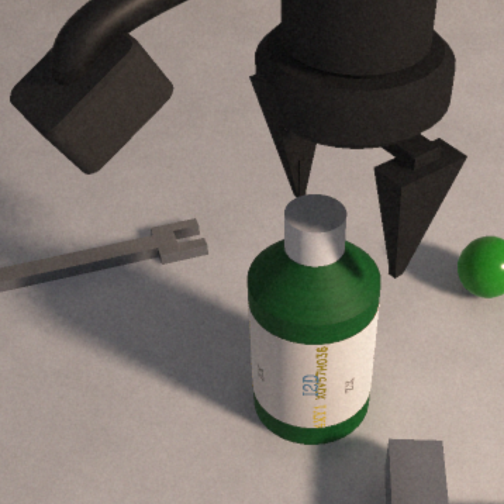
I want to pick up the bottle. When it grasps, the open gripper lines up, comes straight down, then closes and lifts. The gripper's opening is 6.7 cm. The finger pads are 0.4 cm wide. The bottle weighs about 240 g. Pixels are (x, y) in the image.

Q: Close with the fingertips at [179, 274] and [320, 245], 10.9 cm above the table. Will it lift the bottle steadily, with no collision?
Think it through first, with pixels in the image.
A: Way in: a finger hits the bottle at [321, 206].
Answer: No
